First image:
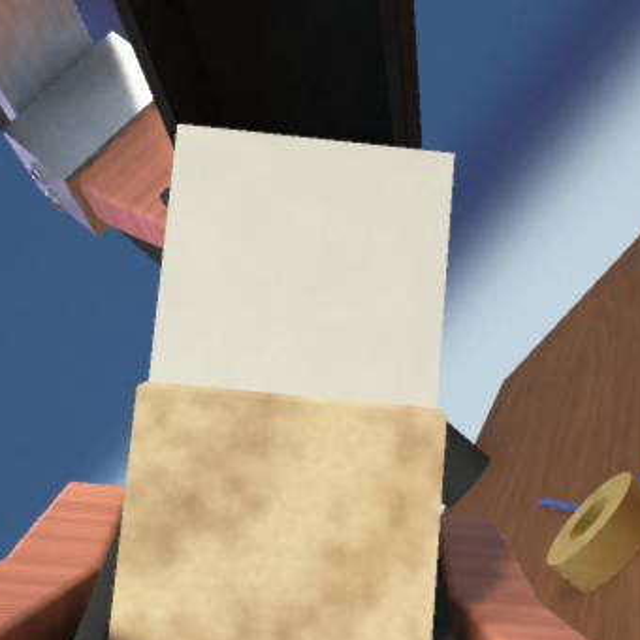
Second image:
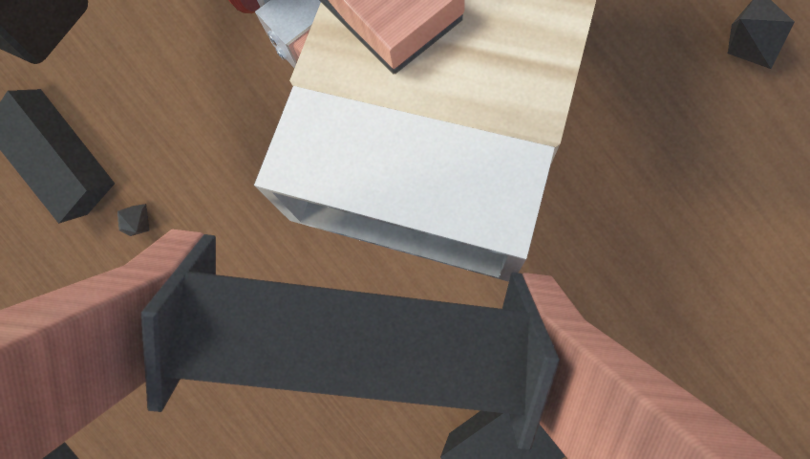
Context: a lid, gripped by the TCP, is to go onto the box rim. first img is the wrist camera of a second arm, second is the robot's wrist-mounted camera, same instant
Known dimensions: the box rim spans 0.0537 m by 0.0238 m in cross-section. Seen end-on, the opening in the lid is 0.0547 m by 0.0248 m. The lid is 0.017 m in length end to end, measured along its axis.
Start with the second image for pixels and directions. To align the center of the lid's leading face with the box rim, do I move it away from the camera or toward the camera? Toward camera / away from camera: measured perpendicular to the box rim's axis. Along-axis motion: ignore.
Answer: Away

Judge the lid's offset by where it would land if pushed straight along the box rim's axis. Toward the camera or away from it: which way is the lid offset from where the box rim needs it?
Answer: Toward

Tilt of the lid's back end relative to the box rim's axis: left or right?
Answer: Right

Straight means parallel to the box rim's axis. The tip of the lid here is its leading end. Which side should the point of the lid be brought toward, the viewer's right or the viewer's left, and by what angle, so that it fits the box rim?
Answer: The viewer's right, 11°

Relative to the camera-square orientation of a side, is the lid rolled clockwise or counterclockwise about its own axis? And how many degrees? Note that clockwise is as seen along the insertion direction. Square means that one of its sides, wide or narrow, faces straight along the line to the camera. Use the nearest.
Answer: 0°

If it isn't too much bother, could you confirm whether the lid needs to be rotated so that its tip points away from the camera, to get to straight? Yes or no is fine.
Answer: No

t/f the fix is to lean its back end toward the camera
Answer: false

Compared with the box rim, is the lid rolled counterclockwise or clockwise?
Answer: Clockwise

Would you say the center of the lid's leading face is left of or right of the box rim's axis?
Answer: Left

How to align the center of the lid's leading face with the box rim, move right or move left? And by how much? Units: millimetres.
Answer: Right, 2.0 mm
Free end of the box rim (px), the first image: (307, 245)
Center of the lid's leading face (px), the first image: (279, 108)
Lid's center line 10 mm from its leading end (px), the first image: (286, 35)
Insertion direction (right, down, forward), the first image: [-0.08, 0.99, -0.15]
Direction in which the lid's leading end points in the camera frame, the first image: [-0.07, 0.94, -0.34]
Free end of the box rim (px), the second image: (391, 237)
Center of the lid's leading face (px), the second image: (360, 302)
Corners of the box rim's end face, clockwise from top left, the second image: (254, 185), (526, 259), (512, 282), (289, 220)
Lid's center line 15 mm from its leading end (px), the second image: (349, 382)
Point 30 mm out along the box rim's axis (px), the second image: (345, 380)
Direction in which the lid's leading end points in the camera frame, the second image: [0.10, -0.96, 0.26]
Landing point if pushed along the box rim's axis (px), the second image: (383, 229)
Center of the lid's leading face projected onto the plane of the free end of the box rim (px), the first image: (266, 237)

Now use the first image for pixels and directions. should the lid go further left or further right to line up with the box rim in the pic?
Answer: further right
